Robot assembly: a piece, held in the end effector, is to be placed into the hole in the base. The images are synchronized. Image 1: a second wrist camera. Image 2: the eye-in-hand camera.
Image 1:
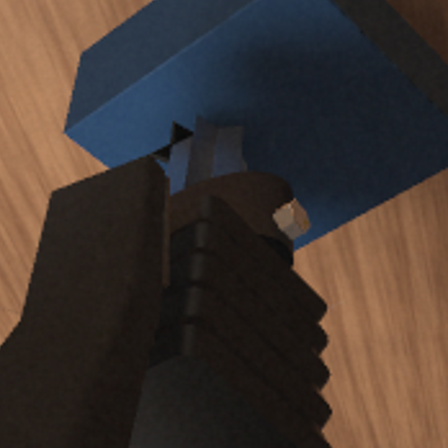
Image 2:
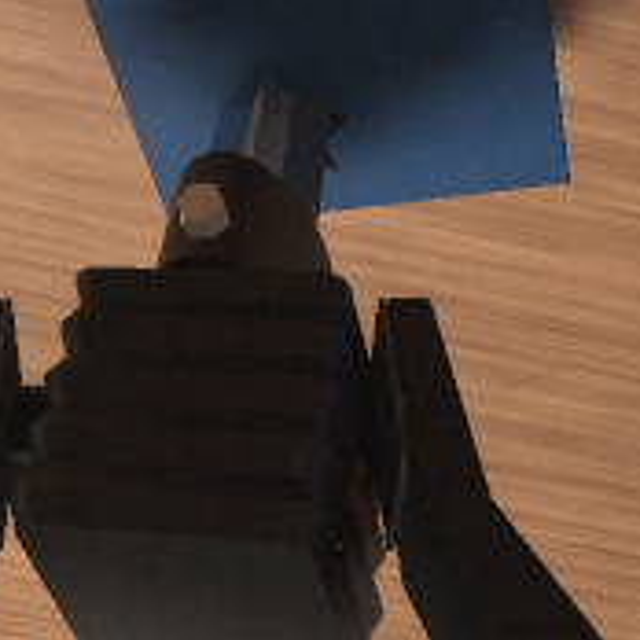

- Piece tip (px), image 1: (212, 144)
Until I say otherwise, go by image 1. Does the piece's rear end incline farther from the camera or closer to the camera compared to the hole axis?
Closer
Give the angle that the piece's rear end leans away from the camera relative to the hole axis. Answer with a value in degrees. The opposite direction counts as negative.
-6
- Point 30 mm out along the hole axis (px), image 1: (188, 292)
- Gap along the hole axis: 1.1 mm
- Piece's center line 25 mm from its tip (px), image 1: (198, 245)
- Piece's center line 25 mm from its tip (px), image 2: (251, 284)
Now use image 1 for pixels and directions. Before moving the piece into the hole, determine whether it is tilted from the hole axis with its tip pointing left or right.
Right
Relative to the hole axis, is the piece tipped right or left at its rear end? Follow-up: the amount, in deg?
5° left
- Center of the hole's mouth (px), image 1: (192, 153)
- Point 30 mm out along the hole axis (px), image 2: (292, 343)
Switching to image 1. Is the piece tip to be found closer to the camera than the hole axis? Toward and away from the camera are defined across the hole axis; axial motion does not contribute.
Yes
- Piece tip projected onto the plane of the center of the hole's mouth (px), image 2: (279, 109)
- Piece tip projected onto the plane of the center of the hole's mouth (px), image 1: (212, 140)
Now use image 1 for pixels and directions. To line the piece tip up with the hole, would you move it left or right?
Left
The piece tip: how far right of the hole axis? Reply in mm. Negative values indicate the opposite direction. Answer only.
3.8
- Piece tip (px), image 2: (279, 116)
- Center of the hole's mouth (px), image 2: (288, 137)
